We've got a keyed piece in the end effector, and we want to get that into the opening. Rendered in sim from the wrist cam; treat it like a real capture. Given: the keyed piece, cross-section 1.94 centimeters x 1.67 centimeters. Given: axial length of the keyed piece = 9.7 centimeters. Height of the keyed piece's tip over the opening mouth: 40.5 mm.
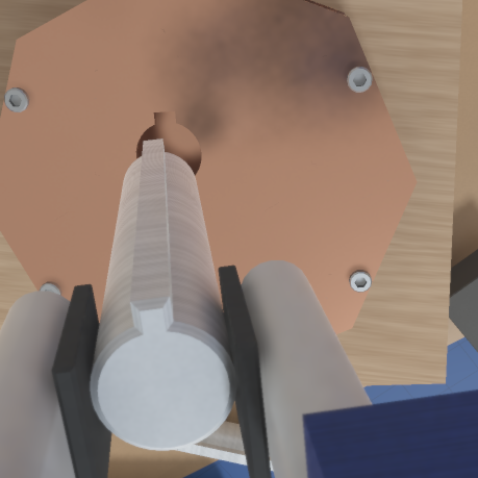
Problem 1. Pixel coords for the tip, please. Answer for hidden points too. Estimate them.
(160, 187)
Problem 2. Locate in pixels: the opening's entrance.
(168, 155)
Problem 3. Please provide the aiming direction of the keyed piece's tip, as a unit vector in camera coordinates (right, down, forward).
[-0.10, -0.38, 0.92]
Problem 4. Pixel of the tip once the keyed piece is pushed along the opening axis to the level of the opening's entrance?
(183, 149)
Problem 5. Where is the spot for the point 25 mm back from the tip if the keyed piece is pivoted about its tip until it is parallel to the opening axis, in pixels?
(140, 219)
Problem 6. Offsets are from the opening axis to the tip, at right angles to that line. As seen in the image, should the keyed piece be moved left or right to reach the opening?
Left
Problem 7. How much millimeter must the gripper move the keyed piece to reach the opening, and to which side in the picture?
4.1 mm to the left
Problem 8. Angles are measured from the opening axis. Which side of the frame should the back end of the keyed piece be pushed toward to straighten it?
Left
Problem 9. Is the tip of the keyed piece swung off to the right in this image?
No.
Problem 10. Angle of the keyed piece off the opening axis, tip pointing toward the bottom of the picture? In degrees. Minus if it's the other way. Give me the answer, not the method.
1
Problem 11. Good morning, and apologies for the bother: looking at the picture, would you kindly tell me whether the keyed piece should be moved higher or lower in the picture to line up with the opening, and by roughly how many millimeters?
Lower, by 1.6 mm
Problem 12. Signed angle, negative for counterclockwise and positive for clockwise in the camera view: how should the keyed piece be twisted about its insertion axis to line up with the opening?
2°
